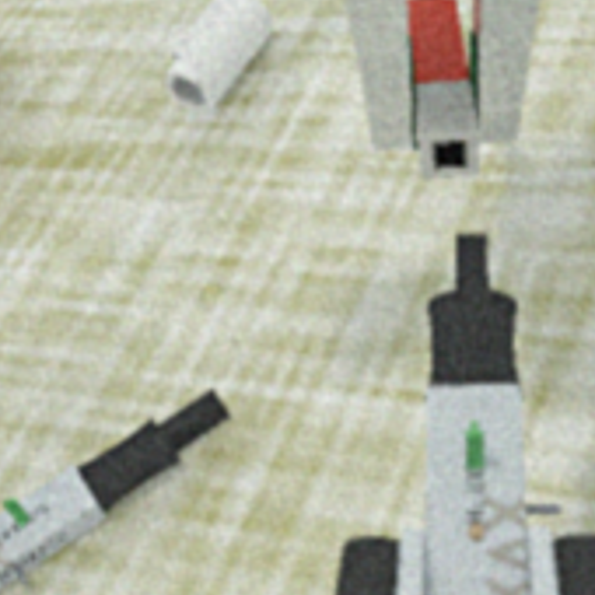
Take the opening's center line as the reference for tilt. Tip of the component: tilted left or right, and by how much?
Right by 5°
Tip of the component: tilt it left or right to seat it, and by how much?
Left by 5°
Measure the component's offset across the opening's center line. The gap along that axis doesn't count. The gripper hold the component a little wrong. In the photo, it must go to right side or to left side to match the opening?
Left side
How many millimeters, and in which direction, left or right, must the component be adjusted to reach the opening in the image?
1.2 mm, left
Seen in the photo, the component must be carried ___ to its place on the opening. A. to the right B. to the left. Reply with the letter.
B
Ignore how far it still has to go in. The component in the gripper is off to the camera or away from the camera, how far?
To the camera, 1.2 mm.
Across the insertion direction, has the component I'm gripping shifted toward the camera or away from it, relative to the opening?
It has shifted toward the camera.
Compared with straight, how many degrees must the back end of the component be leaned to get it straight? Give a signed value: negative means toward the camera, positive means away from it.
-2°
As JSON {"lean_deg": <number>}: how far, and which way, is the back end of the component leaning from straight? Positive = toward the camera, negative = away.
{"lean_deg": -2}
